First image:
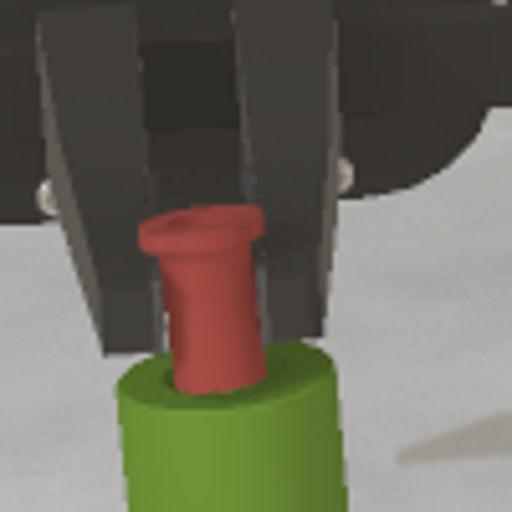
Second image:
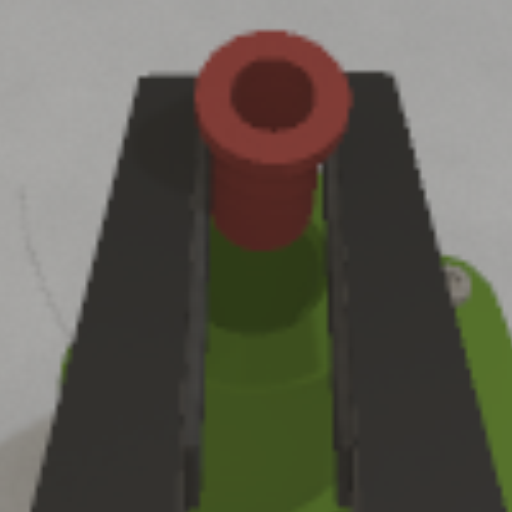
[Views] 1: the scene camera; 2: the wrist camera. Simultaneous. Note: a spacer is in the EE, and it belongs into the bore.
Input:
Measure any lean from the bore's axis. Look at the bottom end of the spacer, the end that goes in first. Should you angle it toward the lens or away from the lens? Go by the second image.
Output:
toward

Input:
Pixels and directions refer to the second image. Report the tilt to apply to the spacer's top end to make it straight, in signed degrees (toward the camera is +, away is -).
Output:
-5°

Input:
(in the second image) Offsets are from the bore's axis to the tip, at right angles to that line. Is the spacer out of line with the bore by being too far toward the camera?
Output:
No

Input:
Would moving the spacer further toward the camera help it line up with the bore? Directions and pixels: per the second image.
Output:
Yes

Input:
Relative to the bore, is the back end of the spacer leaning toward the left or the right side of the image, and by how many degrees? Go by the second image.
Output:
Toward the right side, 2 degrees

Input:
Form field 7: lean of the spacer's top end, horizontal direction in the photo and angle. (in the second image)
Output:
Right, 2°

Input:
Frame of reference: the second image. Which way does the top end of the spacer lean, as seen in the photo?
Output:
Right
